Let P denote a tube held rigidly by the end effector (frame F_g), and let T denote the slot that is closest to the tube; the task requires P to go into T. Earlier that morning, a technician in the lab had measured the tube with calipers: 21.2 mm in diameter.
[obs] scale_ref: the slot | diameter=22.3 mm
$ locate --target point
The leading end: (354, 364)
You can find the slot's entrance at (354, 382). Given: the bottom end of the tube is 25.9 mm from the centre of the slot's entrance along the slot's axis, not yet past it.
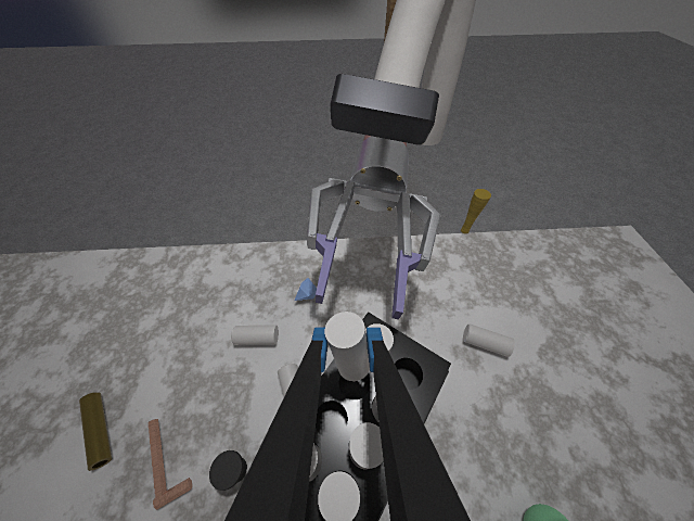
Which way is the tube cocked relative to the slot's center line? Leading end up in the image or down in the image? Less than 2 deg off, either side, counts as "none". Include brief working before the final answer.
Leading end at (354, 364)
30 mm back along its center line: (348, 343)
If it were straight, that would be at (355, 348)
The difference has a component of 5.0 px up in the image
At about 1.74 px/mm, that's 5.0 / 1.74 = 2.9 mm
Its tail end leans asin(2.9 / 30) = 6° that way, so its leading end points down in the image
So: down
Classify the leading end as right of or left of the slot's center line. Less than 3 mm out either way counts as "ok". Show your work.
Leading end at (354, 364), slot at (354, 382)
Gap along the axis ≈ 25.9 mm
Pushed straight in, it lands at (353, 376)
Its miss has a component of 0.9 px left
Scale that way ≈ 1.4 px/mm
Offset = 0.9 / 1.4 = 0.6 mm
So: ok
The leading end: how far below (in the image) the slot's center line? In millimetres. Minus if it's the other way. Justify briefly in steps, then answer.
Leading end at (354, 364), slot at (354, 382)
Gap along the axis ≈ 25.9 mm
Pushed straight in, it lands at (353, 376)
Its miss has a component of 6.9 px up in the image
Scale that way ≈ 1.47 px/mm
Offset = 6.9 / 1.47 = 4.7 mm
So: -4.7
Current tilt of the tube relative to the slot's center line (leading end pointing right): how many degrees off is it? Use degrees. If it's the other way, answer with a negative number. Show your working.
Leading end at (354, 364)
30 mm back along its center line: (348, 343)
If it were straight, that would be at (355, 348)
The difference has a component of 6.4 px left
At about 1.77 px/mm, that's 6.4 / 1.77 = 3.6 mm
Its tail end leans asin(3.6 / 30) = 7° that way, so its leading end points right
So: 7
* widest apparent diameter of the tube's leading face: 30 px
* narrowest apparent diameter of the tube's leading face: 29 px
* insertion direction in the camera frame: [0.01, 0.60, 0.80]
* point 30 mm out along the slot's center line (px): (355, 370)
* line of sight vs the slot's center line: 14 deg
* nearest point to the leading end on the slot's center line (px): (355, 372)
